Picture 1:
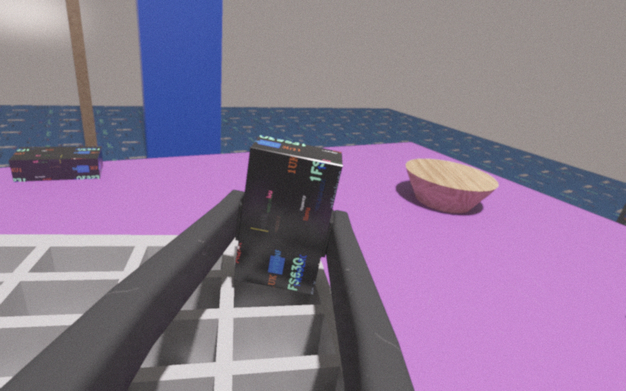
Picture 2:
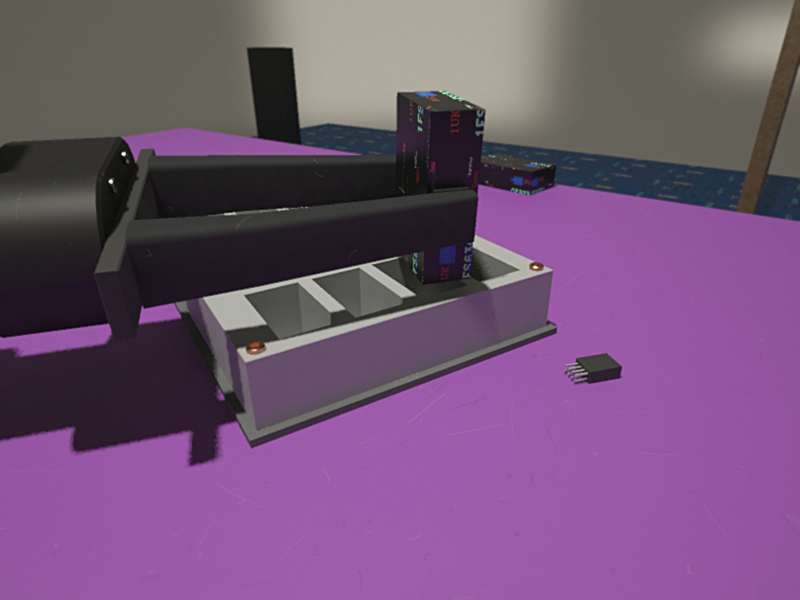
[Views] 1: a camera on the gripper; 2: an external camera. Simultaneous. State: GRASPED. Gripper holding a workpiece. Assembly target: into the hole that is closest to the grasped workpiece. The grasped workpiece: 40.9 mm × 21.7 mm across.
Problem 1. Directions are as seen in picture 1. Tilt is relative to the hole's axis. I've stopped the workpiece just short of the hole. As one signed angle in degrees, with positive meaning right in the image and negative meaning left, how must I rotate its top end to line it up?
-4°

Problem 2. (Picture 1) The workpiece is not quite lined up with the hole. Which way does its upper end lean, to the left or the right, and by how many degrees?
To the right, 4°

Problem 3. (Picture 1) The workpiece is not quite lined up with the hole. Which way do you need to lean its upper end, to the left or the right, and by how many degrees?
To the left, 4°

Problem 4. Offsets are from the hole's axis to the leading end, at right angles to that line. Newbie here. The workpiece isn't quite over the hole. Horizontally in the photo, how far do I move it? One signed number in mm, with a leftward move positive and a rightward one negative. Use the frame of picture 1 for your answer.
-0.8 mm

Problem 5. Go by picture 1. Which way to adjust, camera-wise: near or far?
Near.

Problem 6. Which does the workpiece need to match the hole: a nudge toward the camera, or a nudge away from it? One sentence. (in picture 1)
It needs a nudge toward the camera.

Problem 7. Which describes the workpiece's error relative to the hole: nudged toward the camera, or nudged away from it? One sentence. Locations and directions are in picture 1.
It's nudged away from the camera.

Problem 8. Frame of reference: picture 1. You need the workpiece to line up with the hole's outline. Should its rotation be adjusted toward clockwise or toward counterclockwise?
It should be adjusted toward counterclockwise.

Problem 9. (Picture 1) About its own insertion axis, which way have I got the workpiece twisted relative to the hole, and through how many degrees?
Clockwise, through 14 degrees.

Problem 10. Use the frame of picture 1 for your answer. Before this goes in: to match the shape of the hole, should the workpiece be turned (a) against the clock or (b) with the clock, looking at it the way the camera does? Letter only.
a
